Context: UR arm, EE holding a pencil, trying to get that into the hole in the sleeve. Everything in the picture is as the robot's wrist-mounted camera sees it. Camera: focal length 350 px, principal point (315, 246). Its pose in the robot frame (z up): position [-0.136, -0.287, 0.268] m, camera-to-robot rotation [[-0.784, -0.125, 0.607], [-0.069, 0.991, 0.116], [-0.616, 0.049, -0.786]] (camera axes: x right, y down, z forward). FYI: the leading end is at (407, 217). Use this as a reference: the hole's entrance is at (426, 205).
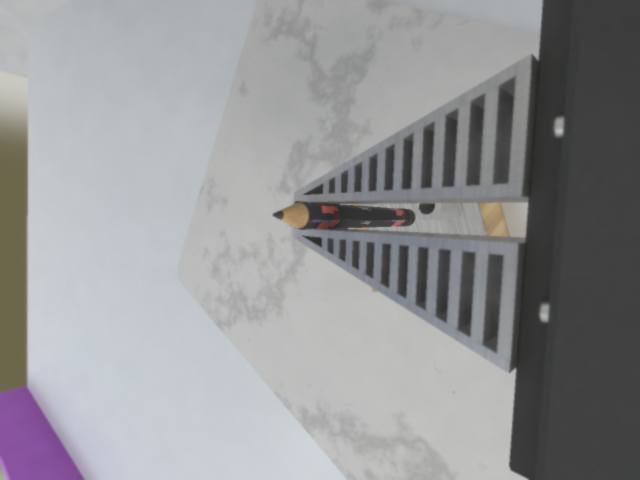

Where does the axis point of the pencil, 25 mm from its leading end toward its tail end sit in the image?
(389, 217)
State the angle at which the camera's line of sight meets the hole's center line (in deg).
21°
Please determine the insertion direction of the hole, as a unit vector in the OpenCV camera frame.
[0.62, -0.05, 0.79]
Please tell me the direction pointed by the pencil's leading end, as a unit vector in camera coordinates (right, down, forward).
[0.57, -0.06, 0.82]
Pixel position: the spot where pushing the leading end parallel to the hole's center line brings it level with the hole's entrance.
(426, 218)
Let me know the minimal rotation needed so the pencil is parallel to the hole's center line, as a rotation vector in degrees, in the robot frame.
[0, 3, 0]
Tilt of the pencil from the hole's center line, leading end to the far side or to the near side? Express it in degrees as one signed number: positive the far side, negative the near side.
3
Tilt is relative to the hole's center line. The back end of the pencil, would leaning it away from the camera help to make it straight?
Yes
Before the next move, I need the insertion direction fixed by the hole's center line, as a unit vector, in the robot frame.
[0.00, 0.00, -1.00]
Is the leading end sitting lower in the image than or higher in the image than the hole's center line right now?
lower
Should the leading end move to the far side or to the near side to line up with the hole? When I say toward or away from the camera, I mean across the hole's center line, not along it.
far side
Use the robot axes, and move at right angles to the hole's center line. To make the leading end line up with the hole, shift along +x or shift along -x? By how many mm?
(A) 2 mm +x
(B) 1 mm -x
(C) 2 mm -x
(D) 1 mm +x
D
